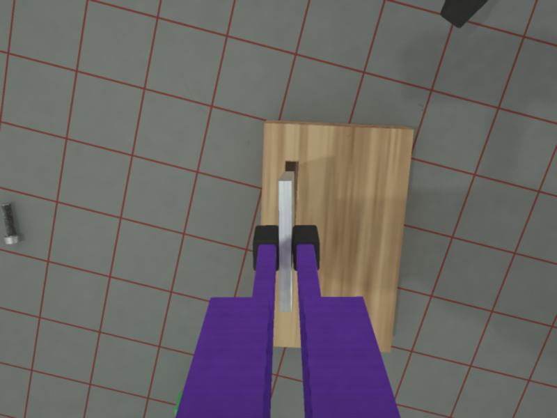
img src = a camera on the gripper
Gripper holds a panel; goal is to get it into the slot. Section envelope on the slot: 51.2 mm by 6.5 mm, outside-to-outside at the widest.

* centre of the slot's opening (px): (289, 211)
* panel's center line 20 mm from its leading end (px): (287, 233)
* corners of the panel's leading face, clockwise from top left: (283, 171), (294, 171), (294, 277), (284, 277)
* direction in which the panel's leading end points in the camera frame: [0.05, -0.14, 0.99]
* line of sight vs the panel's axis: 10°
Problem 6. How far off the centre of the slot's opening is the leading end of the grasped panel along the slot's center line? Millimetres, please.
Can't tell exactly when looking along the axis: roughly 10 to 37 mm. A side view would settle it.
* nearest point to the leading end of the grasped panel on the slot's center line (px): (289, 224)
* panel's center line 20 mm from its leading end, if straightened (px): (288, 238)
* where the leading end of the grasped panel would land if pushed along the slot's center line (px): (289, 212)
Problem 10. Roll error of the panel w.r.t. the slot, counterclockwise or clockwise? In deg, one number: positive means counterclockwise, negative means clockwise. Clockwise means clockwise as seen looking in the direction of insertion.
3
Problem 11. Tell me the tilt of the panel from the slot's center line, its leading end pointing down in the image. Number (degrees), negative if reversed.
6
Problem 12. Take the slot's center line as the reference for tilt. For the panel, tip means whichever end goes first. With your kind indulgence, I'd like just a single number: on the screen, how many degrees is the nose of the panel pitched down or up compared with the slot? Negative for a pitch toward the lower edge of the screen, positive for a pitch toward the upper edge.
-6°
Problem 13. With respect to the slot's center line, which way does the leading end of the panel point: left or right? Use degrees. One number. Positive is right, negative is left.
1
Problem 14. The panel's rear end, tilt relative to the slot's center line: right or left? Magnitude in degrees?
left, 1°
